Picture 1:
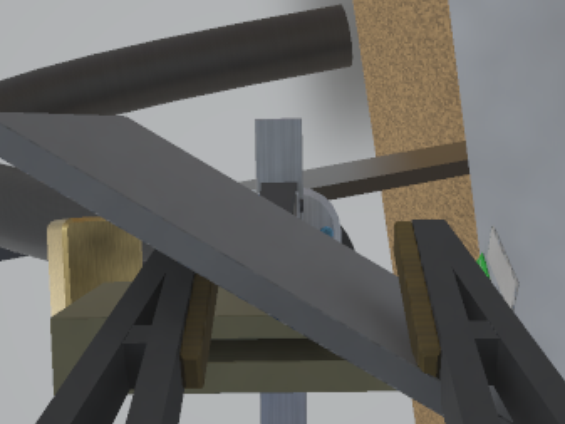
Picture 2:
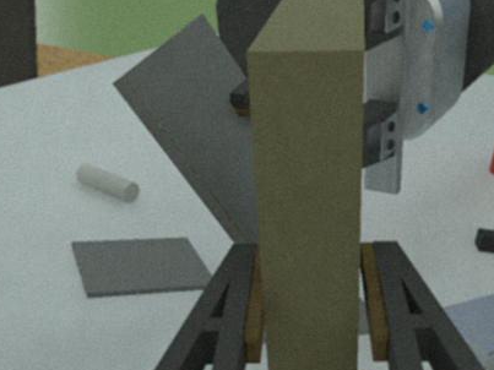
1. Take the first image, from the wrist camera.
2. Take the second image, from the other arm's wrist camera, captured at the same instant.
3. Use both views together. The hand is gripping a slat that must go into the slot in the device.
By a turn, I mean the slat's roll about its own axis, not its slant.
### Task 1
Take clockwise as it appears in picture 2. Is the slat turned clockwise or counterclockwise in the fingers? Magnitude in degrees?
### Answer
32° counterclockwise
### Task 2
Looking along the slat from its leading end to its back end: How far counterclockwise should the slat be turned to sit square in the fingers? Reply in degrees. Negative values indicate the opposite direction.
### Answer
-32
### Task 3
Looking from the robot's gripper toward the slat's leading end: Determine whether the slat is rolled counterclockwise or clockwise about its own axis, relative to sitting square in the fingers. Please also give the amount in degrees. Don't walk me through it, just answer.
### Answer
32° clockwise
